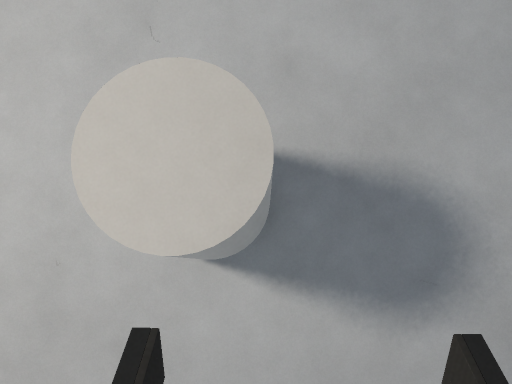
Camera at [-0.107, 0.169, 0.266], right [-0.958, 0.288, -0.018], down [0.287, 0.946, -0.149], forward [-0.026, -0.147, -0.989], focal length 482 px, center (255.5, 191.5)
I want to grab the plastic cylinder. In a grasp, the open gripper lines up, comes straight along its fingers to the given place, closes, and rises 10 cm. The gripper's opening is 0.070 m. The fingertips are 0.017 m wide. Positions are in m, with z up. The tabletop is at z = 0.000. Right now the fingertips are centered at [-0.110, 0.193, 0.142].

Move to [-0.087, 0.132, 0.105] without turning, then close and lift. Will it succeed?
Yes

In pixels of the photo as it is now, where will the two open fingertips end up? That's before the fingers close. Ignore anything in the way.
[75, 172] and [280, 175]

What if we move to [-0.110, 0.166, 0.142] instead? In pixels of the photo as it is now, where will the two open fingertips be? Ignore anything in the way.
[134, 245] and [408, 249]

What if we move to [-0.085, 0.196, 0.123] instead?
[95, 376] and [341, 381]

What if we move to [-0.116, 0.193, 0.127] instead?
[194, 336] and [447, 341]
